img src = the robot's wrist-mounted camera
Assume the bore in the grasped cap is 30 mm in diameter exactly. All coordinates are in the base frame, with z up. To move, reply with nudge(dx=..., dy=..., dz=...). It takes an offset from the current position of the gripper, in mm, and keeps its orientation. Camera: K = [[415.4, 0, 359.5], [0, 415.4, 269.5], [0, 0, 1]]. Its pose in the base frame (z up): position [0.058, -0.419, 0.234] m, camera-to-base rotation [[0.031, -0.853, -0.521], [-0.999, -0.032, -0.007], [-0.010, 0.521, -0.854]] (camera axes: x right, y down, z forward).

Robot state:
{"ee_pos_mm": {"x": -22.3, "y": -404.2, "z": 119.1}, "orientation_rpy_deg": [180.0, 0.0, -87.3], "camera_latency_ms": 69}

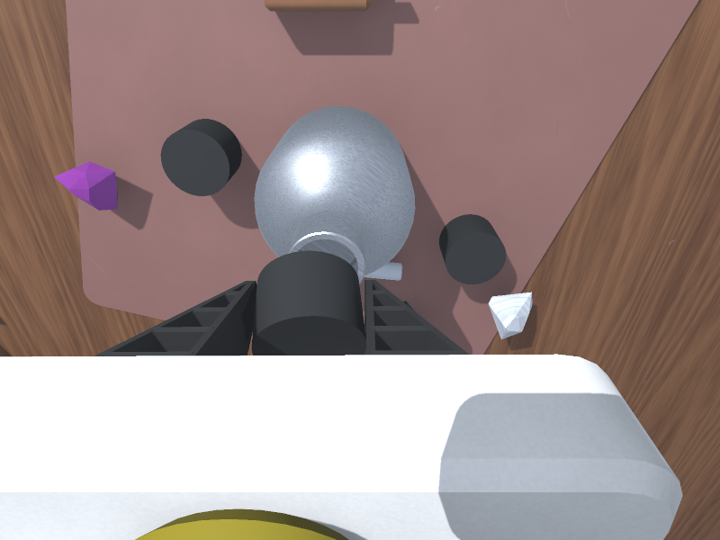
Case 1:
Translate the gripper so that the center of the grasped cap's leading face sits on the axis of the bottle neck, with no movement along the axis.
nudge(dx=0.1, dy=-4.9, dz=0.0)
